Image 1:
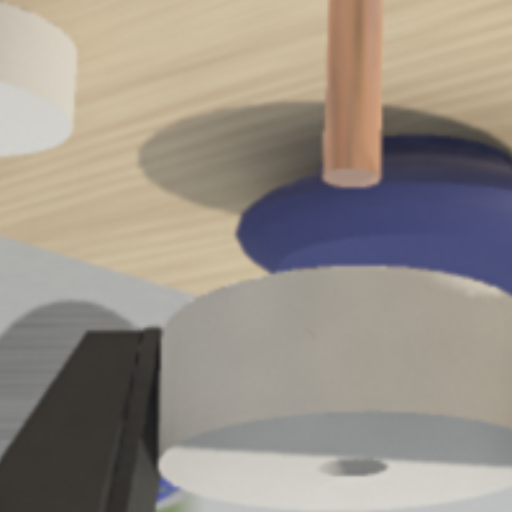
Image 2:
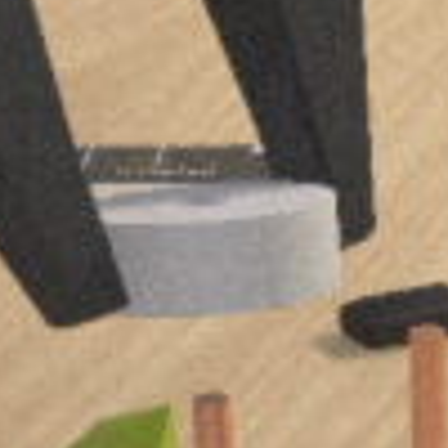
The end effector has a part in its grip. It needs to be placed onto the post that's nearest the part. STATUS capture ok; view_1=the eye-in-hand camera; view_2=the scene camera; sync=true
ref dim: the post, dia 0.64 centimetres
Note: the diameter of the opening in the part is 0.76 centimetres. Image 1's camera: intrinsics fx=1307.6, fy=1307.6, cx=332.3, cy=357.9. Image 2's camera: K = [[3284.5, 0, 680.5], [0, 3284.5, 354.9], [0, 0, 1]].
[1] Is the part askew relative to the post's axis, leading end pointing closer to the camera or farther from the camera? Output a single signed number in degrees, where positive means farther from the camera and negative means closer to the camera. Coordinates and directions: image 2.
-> -8

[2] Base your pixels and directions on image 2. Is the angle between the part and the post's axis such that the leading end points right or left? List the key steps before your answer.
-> Leading end at (211, 293)
10 mm back along its center line: (206, 231)
If it were straight, that would be at (209, 233)
The difference has a component of 2.4 px left
At about 6.33 px/mm, that's 2.4 / 6.33 = 0.4 mm
Its rear end leans asin(0.4 / 10) = 2° that way, so its leading end points right
So: Right
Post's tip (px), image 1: (351, 178)
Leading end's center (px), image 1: (349, 339)
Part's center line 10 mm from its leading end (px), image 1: (351, 425)
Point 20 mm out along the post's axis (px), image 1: (347, 351)
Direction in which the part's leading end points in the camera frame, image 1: [-0.02, -0.94, 0.33]
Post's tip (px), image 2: (211, 399)
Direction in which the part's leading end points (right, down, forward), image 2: [0.05, 0.98, 0.20]
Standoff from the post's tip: 18.4 mm
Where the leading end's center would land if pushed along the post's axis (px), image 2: (216, 400)
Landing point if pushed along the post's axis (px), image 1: (353, 181)

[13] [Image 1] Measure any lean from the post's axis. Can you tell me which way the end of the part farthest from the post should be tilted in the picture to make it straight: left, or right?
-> Left
